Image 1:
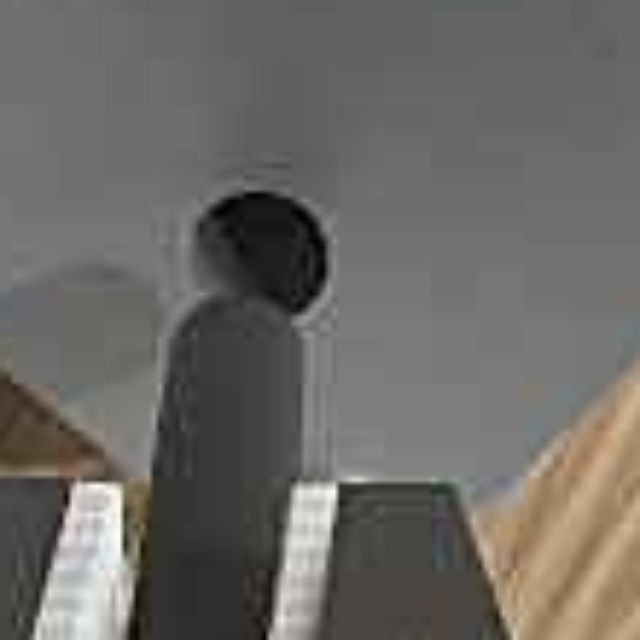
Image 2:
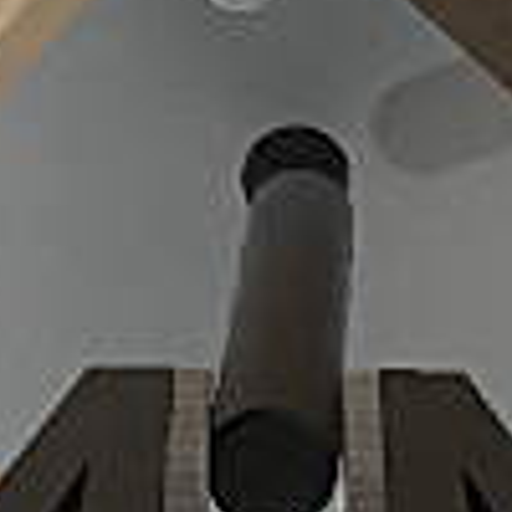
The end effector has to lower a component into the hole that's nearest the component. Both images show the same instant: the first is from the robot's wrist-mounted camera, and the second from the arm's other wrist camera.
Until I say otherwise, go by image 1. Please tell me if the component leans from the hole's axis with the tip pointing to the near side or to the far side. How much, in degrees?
Far side, 1 degree
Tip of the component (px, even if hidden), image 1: [237, 354]
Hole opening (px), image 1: [259, 258]
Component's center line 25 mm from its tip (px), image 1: [213, 593]
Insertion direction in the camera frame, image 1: [0.01, -0.49, 0.87]
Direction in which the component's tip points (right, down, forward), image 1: [-0.03, -0.49, 0.87]
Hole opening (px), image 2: [296, 178]
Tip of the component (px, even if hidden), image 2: [300, 219]
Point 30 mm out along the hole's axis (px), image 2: [297, 332]
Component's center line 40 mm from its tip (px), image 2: [270, 467]
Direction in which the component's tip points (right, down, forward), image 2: [0.07, -0.23, 0.97]
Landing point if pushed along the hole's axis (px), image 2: [300, 170]
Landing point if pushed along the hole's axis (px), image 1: [254, 269]
